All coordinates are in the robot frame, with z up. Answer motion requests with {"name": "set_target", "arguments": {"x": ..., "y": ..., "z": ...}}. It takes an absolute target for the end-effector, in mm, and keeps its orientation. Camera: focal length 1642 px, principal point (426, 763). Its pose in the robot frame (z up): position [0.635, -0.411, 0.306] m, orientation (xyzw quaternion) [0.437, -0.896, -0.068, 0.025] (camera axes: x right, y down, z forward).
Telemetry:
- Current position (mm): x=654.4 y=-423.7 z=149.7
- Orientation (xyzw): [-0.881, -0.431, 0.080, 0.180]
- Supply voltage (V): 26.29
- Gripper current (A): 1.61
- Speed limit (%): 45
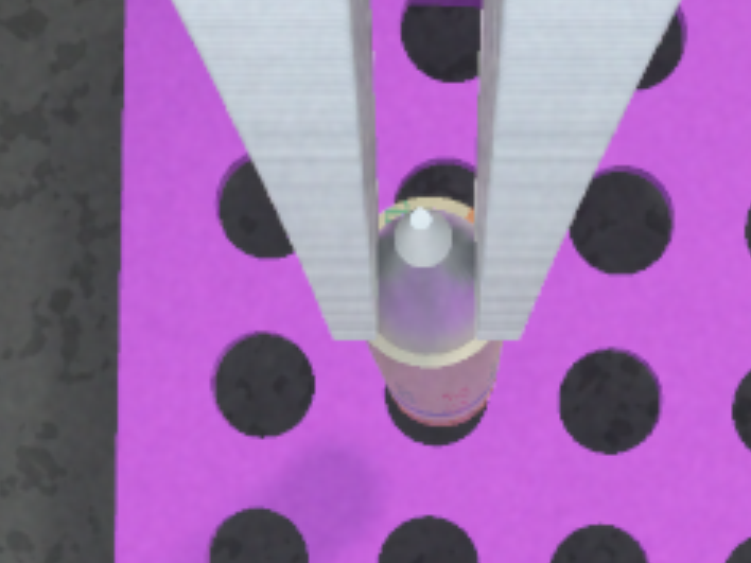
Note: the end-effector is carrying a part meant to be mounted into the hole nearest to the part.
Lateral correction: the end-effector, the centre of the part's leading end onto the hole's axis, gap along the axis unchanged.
{"name": "set_target", "arguments": {"x": 654.1, "y": -422.3, "z": 149.7}}
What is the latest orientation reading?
[-0.881, -0.431, 0.080, 0.180]
